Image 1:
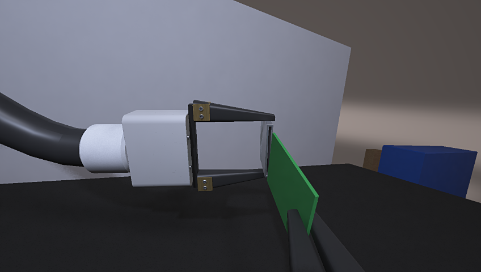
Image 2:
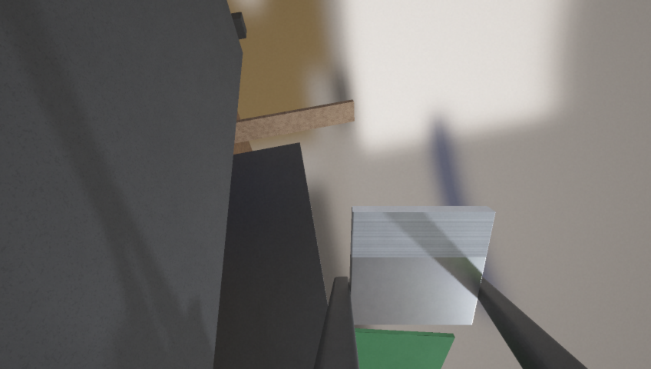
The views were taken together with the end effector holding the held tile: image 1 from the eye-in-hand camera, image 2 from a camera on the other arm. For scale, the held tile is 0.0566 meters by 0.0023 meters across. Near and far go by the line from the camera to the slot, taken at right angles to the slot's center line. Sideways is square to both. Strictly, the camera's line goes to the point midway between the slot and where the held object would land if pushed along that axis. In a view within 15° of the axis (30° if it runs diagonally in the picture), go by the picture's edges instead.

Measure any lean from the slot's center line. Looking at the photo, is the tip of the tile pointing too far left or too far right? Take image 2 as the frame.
It's pointing too far right.

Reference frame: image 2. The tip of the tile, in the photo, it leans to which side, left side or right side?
right

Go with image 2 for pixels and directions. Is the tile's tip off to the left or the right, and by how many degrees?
The right, 8.2°

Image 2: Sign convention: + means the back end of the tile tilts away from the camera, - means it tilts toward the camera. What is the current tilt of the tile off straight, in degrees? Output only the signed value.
+3.8

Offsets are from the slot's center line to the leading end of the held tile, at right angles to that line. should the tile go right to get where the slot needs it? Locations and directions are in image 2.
yes
